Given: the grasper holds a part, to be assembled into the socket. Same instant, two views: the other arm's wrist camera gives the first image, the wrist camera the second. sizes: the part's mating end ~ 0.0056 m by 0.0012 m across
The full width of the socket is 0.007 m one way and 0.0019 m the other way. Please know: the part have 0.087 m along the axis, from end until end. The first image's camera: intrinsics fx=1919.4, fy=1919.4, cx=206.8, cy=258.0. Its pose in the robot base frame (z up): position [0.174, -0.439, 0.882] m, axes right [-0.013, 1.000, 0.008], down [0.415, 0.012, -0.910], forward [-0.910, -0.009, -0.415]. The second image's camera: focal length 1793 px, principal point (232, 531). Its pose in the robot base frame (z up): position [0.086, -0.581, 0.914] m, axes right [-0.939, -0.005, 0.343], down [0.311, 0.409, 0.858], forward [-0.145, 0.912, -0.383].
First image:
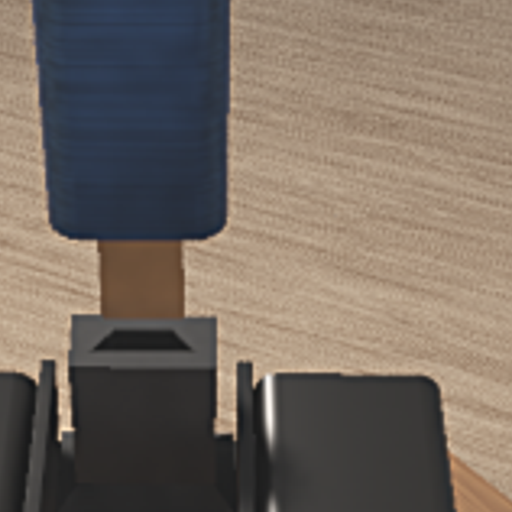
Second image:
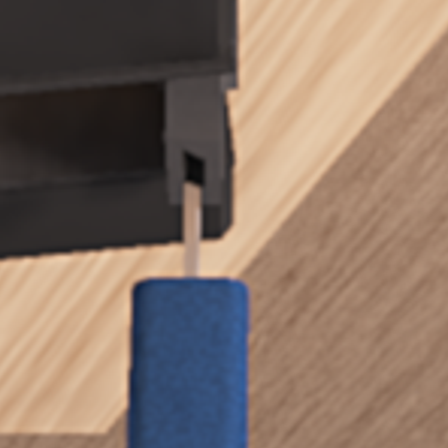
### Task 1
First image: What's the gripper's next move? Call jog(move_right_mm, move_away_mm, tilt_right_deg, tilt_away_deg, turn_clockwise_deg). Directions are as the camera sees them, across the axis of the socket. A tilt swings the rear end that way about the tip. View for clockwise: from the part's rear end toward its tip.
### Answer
jog(-0.1, 0.0, 0, 0, 0)

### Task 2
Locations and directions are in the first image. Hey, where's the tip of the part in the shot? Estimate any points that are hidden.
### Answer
(143, 312)

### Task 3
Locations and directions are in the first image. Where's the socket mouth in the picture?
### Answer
(143, 340)

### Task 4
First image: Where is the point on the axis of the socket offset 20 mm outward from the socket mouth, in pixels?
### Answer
(136, 122)

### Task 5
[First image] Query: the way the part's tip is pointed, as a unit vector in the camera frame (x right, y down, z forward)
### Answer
[0.00, 0.71, 0.71]

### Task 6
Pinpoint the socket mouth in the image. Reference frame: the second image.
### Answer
(194, 172)

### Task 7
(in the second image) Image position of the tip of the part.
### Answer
(193, 199)

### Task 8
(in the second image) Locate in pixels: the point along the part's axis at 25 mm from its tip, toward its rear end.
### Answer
(188, 442)

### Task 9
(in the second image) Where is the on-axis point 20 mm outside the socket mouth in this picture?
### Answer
(189, 362)

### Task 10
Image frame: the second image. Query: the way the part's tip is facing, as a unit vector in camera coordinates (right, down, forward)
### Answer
[0.01, -0.91, 0.41]

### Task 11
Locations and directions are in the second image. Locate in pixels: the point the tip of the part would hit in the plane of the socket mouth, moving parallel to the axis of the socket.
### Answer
(193, 173)

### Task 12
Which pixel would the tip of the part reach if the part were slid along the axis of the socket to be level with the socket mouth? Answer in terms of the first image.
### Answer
(144, 341)
